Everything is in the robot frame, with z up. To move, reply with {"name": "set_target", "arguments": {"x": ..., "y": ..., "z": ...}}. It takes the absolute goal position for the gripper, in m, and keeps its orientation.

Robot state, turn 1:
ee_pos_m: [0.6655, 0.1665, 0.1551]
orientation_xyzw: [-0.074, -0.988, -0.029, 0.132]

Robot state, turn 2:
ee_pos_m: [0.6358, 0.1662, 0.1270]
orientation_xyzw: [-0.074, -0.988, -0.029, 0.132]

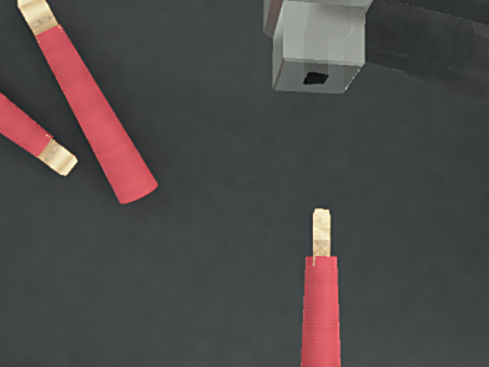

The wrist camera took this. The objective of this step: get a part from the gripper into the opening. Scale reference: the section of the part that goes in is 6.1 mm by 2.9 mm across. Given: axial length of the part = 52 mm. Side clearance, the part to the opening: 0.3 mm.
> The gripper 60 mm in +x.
{"name": "set_target", "arguments": {"x": 0.6958, "y": 0.1662, "z": 0.1270}}

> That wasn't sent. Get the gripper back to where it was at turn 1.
{"name": "set_target", "arguments": {"x": 0.6655, "y": 0.1665, "z": 0.1551}}
